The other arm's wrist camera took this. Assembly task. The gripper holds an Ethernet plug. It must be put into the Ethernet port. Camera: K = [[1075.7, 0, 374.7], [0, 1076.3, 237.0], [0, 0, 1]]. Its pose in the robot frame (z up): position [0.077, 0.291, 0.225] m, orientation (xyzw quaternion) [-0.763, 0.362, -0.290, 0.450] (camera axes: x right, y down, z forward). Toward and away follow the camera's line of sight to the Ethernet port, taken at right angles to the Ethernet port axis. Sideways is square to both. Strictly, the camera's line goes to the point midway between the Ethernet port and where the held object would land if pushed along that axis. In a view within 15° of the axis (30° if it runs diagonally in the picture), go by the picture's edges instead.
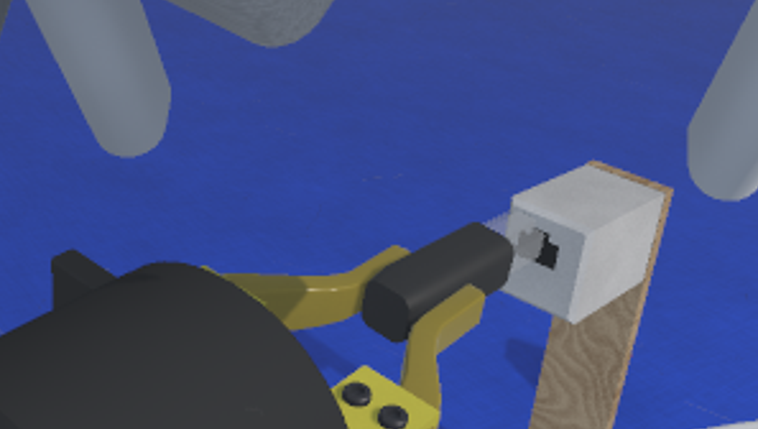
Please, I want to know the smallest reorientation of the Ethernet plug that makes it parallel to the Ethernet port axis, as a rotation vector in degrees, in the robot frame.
[0, 3, 0]
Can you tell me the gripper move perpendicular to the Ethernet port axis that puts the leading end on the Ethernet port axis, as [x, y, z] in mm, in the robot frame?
[0.3, 3.4, -10.4]
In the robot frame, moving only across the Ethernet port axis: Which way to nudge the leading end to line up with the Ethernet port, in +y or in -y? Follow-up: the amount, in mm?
+y, 3 mm
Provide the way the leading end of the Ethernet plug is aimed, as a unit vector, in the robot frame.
[1.00, -0.08, 0.05]
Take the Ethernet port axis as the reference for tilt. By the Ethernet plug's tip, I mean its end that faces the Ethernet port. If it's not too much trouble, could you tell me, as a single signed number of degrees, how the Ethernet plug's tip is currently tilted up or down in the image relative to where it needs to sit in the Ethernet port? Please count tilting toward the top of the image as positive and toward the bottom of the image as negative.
+2°
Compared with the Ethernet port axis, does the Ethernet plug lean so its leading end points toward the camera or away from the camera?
Toward
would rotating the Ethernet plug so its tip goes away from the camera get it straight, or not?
yes
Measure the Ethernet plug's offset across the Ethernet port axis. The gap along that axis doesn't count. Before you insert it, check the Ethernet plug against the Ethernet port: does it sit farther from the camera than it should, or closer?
Closer
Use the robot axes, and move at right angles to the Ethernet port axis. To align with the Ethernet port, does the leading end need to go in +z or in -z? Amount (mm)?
-z, 10 mm
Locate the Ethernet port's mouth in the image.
(537, 250)
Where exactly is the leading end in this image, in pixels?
(522, 234)
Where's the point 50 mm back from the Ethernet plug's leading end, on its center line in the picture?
(392, 307)
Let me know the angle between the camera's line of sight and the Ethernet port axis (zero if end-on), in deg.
36°
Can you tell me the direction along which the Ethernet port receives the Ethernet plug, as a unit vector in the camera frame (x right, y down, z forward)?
[0.64, -0.26, 0.73]
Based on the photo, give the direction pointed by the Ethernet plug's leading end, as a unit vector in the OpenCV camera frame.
[0.64, -0.31, 0.71]
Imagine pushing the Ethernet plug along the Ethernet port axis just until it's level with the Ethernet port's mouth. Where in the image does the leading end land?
(556, 218)
